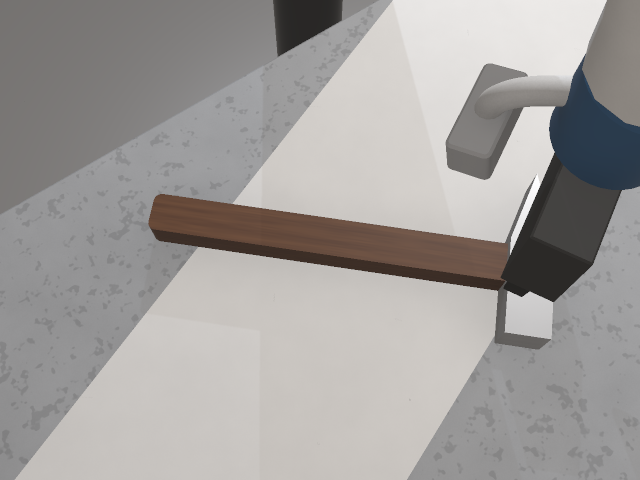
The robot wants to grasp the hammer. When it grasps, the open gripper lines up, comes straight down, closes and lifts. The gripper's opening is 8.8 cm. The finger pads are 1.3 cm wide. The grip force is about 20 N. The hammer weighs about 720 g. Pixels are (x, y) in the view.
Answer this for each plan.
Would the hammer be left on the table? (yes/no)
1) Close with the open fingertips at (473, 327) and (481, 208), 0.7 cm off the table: no
